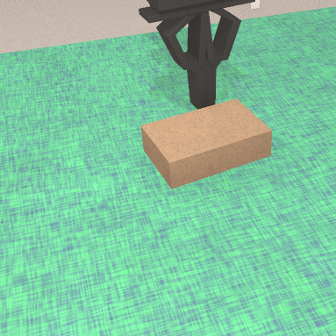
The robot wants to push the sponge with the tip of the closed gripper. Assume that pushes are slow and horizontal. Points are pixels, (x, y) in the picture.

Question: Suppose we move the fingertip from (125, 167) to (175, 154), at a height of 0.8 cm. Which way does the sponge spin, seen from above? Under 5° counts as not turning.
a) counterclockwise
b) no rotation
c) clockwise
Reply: b
